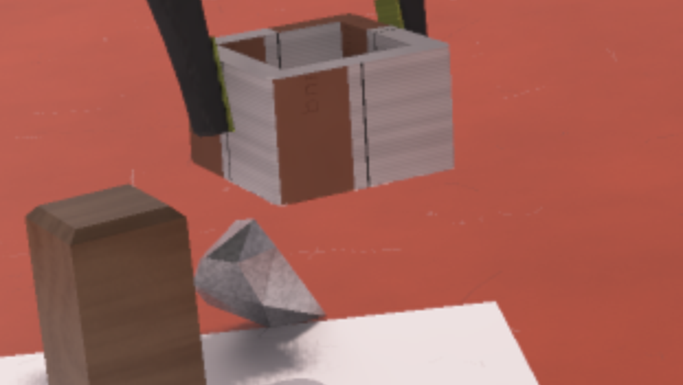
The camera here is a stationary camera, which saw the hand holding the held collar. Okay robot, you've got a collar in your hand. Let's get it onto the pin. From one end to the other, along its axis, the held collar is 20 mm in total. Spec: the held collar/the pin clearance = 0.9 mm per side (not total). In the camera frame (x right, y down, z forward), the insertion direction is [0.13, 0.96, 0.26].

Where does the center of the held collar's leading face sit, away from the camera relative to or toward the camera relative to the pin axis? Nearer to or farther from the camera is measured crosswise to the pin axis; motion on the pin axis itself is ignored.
Toward
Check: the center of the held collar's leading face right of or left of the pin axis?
Right
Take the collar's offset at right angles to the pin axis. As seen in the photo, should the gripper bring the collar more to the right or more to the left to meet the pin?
It should bring it more to the left.
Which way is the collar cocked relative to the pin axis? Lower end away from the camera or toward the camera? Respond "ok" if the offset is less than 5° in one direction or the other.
ok
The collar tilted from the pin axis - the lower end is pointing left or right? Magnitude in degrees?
2° left
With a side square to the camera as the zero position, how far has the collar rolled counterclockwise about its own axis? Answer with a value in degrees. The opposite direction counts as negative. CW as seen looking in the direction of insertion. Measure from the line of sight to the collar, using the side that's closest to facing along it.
28
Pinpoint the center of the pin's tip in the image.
(102, 205)
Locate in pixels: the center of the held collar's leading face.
(320, 164)
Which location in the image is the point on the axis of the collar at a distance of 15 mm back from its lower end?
(314, 76)
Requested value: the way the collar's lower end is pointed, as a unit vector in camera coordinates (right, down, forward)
[0.09, 0.96, 0.26]
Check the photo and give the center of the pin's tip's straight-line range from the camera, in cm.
36.1 cm
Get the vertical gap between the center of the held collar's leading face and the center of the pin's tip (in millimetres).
7.0
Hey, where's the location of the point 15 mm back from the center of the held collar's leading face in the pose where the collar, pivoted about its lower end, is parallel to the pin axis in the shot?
(311, 76)
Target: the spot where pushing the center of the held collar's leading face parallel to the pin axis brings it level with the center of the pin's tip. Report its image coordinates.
(324, 205)
